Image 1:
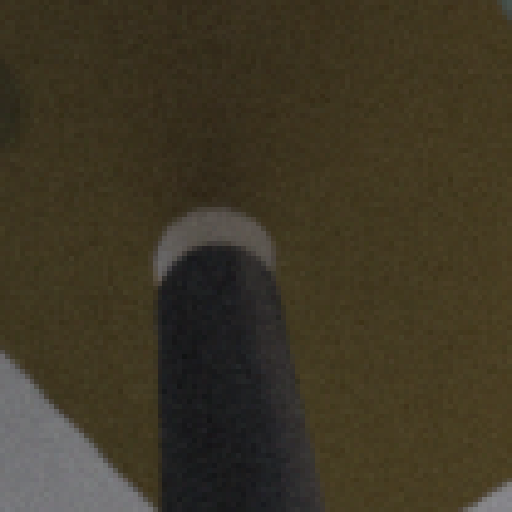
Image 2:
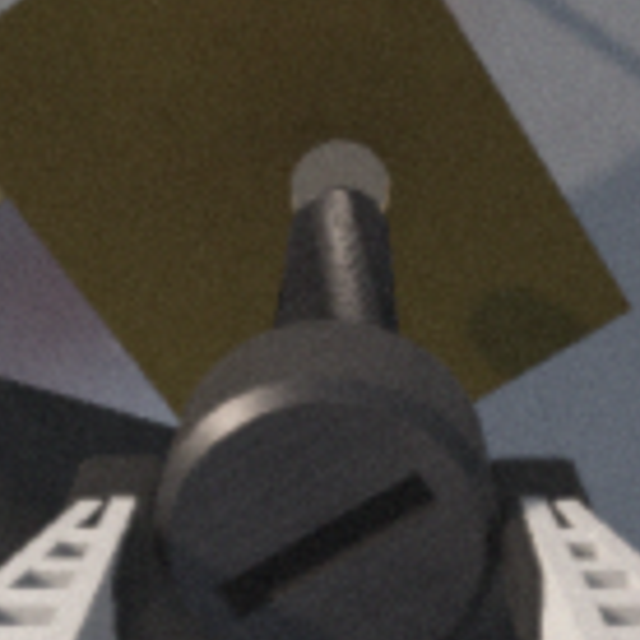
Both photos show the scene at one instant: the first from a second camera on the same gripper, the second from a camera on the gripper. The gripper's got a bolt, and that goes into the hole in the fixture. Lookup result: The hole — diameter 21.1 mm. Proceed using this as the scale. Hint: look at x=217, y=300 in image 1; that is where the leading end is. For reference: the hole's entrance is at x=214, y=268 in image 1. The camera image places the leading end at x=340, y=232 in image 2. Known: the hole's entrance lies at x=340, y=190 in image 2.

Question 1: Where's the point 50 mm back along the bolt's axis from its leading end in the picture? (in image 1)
x=234, y=451

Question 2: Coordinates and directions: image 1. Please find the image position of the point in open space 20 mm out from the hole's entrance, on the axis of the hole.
x=217, y=314

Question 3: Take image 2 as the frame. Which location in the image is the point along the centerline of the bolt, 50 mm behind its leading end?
x=336, y=317

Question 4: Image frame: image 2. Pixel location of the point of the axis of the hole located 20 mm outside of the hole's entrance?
x=341, y=214

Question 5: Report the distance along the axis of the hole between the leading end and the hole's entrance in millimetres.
22 mm

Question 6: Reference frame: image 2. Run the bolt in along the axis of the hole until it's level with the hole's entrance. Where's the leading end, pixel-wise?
x=339, y=204

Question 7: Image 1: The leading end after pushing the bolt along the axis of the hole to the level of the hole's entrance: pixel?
x=214, y=250

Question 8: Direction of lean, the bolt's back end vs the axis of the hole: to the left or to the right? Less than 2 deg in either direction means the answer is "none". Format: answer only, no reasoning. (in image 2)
none

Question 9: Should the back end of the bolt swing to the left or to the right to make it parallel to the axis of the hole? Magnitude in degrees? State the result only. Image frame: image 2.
right, 1 deg

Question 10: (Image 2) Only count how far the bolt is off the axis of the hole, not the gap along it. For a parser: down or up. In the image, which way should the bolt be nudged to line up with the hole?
up

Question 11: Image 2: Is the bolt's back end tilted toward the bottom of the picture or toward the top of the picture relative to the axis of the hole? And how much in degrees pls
0 deg
